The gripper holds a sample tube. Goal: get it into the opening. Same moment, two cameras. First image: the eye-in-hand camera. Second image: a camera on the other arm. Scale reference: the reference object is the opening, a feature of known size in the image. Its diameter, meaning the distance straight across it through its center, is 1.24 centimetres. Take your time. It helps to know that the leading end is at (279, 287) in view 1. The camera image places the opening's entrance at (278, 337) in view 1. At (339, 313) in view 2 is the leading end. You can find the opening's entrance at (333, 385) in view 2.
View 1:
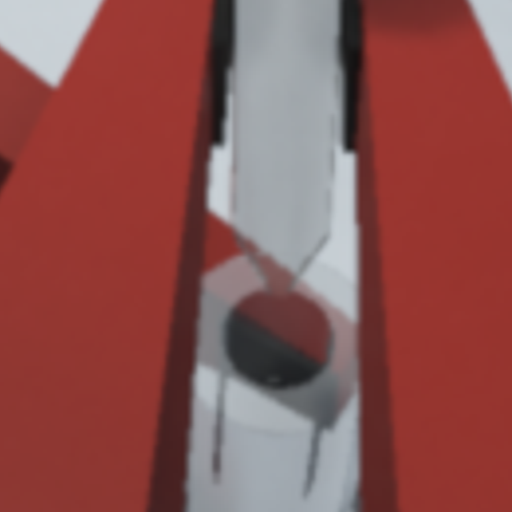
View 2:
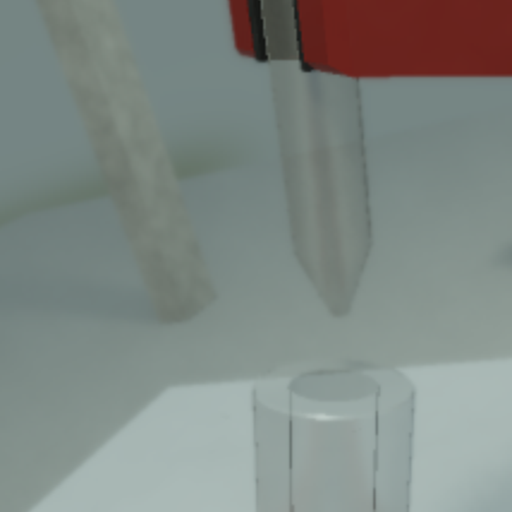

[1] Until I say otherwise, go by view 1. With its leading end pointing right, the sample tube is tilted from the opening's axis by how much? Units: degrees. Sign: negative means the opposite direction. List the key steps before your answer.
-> Leading end at (279, 287)
30 mm back along its center line: (285, 63)
If it were straight, that would be at (299, 99)
The difference has a component of 17.5 px left
At about 10.74 px/mm, that's 17.5 / 10.74 = 1.6 mm
Its tail end leans asin(1.6 / 30) = 3° that way, so its leading end points right
Final answer: 3

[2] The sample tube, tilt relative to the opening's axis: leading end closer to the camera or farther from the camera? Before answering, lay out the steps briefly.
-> If it were straight, the sample tube would be seen about 34° from end-on
It's seen about 43° from end-on
Its tail end leans 43 - 34 = 9° farther from the camera, so its leading end points closer to the camera
Final answer: closer
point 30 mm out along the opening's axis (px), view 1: (297, 164)
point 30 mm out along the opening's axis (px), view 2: (335, 154)
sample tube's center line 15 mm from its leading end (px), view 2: (327, 200)
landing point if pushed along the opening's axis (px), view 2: (339, 385)
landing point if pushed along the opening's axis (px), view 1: (273, 341)

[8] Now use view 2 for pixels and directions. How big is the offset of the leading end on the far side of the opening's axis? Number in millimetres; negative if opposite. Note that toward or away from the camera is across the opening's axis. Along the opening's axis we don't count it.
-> -0.2
